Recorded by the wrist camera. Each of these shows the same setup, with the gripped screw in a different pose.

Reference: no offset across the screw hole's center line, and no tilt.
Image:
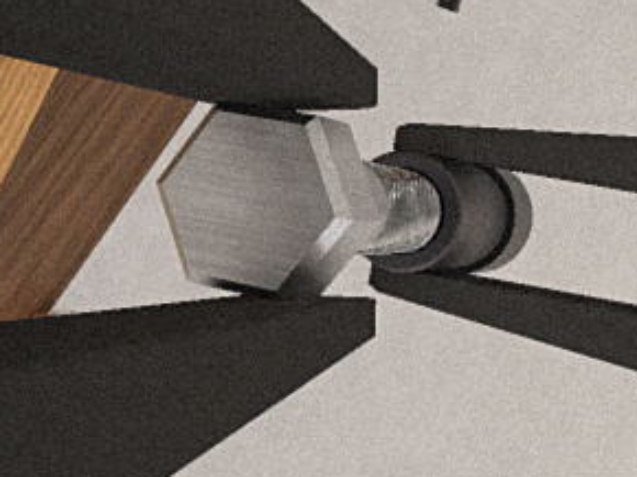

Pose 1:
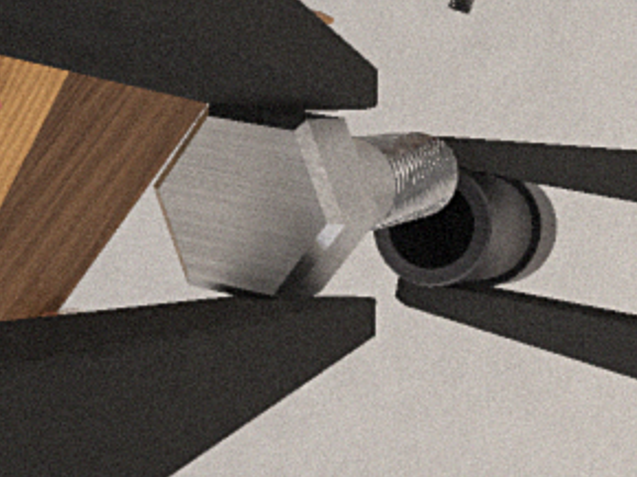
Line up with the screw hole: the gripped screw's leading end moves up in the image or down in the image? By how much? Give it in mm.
7 mm down
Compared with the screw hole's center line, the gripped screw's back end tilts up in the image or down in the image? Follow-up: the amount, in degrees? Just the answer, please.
5.9° down
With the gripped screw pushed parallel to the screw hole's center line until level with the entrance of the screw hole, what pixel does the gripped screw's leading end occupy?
(420, 174)

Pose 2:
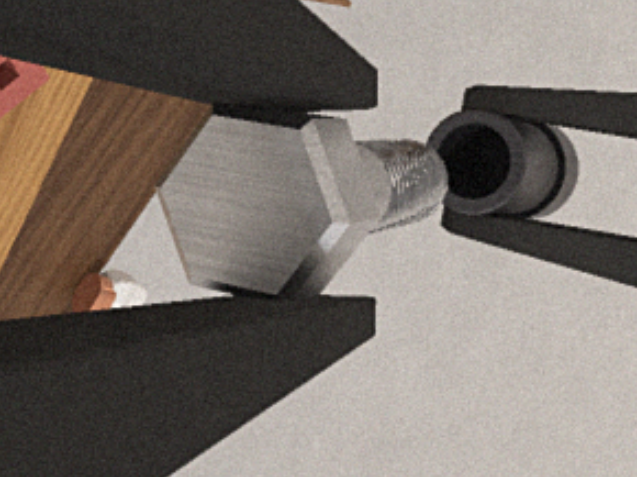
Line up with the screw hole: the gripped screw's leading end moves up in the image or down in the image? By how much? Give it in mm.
4 mm up
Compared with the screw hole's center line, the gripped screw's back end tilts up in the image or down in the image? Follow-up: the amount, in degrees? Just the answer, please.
3.4° down
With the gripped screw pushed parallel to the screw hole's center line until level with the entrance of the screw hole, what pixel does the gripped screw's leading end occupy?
(458, 184)

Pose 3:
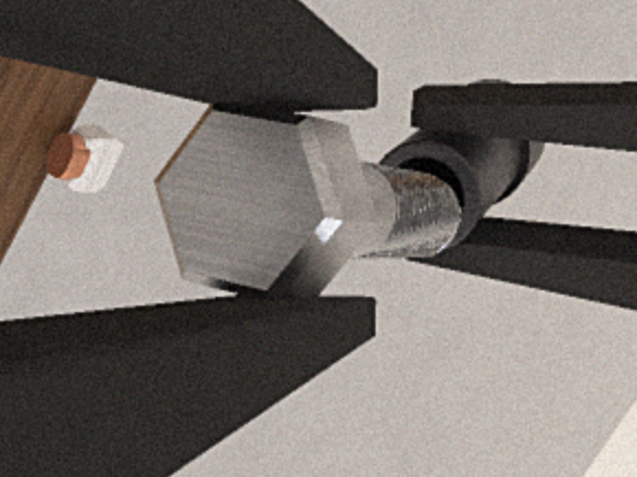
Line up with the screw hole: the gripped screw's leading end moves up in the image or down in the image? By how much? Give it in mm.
1 mm down
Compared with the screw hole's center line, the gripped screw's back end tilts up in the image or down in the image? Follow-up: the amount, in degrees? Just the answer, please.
16.0° up
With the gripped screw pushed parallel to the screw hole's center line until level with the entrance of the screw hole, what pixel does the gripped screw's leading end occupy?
(442, 194)

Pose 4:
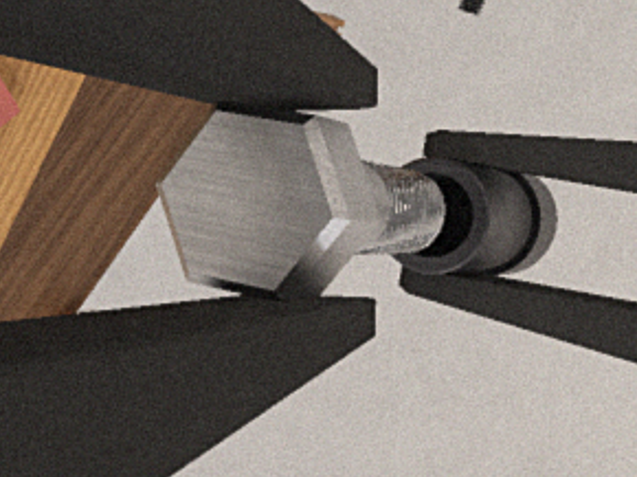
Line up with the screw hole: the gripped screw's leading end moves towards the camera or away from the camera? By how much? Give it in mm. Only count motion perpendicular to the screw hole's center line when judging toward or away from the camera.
2 mm towards
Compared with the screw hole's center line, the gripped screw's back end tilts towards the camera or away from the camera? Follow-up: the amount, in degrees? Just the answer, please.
0.0°
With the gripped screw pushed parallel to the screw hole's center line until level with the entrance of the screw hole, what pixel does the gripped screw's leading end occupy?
(420, 211)

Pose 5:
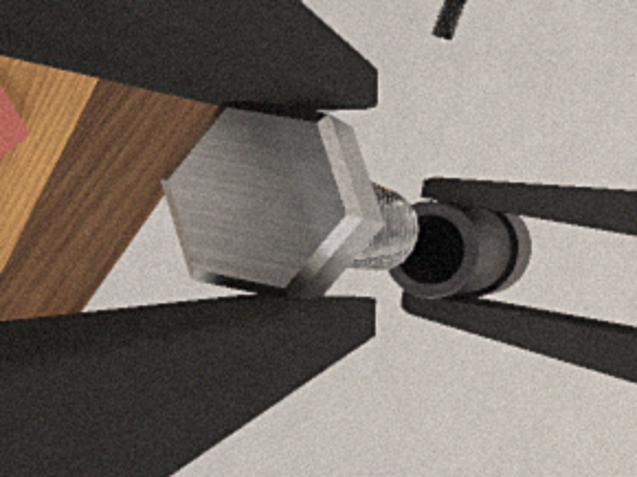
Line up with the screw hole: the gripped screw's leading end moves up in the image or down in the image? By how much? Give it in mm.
3 mm down
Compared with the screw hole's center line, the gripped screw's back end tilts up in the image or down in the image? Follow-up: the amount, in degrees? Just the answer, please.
2.9° up
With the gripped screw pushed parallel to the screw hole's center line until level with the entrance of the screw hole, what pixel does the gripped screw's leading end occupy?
(444, 230)

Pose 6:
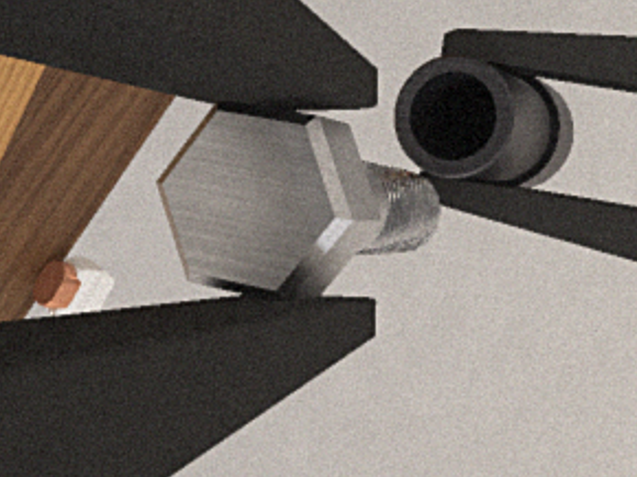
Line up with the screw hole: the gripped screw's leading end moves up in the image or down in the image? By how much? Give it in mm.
13 mm up
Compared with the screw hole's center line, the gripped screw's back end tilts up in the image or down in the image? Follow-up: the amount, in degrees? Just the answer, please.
1.8° up
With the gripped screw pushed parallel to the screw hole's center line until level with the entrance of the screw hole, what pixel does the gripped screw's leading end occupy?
(404, 210)

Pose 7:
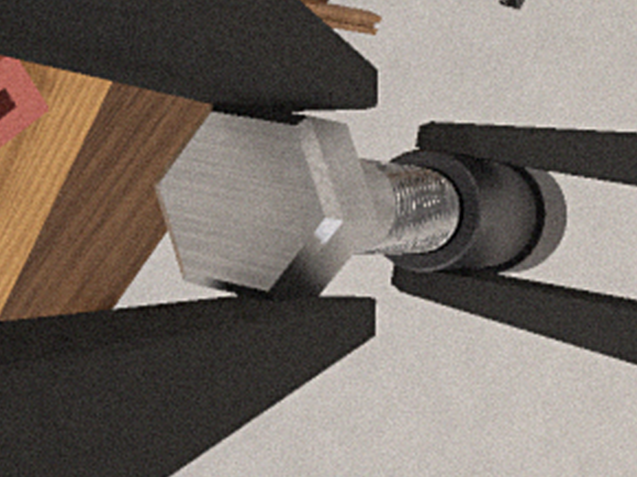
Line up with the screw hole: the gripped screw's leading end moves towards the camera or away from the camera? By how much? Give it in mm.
0 mm
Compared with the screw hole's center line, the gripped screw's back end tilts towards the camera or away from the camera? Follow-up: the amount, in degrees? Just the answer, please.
0.0°
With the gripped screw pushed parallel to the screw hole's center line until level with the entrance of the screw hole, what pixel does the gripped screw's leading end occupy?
(421, 210)
